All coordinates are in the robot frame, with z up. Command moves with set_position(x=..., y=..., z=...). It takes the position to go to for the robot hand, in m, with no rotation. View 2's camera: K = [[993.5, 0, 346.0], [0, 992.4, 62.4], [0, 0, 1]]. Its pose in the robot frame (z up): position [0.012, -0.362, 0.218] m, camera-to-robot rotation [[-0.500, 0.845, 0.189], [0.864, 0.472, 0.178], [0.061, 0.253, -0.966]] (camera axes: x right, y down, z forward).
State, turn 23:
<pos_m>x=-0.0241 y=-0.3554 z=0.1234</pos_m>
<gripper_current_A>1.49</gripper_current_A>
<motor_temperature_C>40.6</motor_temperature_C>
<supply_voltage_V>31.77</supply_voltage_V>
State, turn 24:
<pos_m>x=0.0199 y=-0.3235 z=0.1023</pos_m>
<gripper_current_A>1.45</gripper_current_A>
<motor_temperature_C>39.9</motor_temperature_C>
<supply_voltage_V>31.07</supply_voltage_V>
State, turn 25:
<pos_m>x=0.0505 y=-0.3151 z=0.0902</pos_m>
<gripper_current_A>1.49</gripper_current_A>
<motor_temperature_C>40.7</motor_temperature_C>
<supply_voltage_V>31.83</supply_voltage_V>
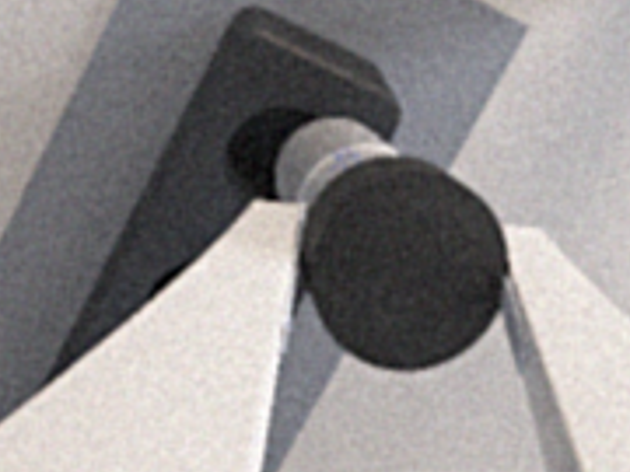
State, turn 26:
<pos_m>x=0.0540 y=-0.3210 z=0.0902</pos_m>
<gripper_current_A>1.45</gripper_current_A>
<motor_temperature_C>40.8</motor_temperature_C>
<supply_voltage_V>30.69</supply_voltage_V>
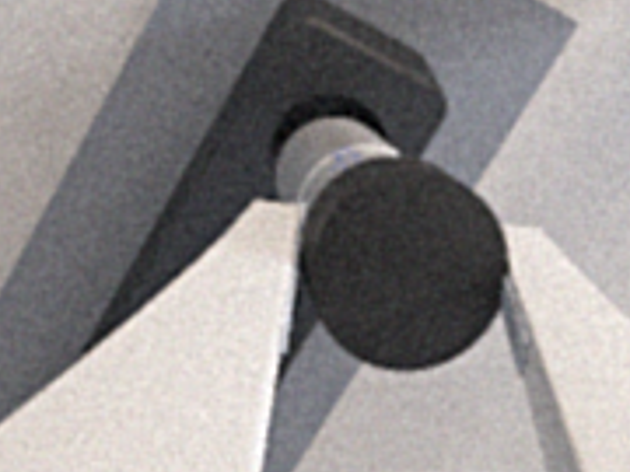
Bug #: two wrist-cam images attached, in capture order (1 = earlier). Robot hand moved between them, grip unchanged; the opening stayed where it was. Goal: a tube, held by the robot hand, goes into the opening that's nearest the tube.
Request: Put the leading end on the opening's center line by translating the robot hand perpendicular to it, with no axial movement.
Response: set_position(x=0.0558, y=-0.3196, z=0.0902)
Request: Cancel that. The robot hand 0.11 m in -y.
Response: set_position(x=0.0540, y=-0.4310, z=0.0902)
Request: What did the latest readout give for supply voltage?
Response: 30.69 V
